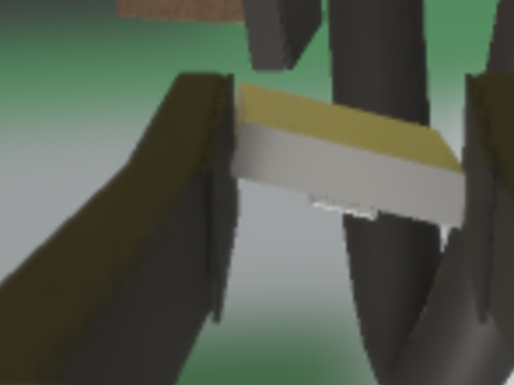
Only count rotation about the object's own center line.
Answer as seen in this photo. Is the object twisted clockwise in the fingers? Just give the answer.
Yes
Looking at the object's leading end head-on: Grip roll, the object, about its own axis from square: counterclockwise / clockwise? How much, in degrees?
Counterclockwise, 17°
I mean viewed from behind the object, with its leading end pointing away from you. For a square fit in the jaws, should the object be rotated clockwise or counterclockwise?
Counterclockwise
